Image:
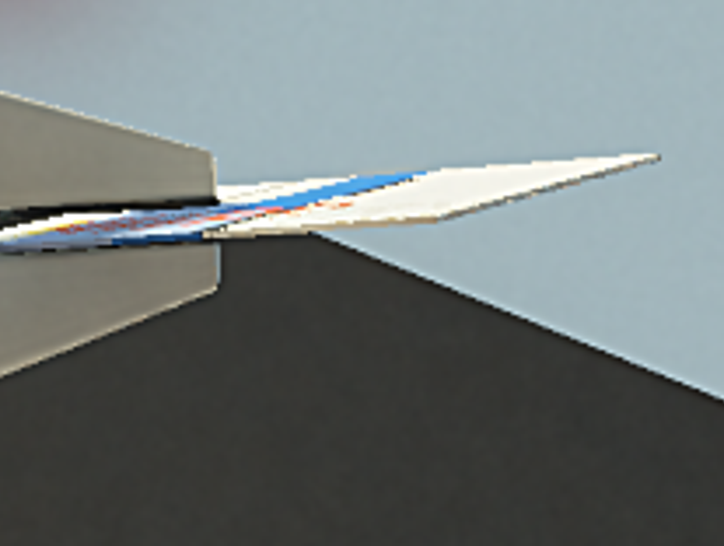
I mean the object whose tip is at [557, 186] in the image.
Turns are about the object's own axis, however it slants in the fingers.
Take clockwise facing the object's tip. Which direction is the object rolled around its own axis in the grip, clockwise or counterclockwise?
counterclockwise
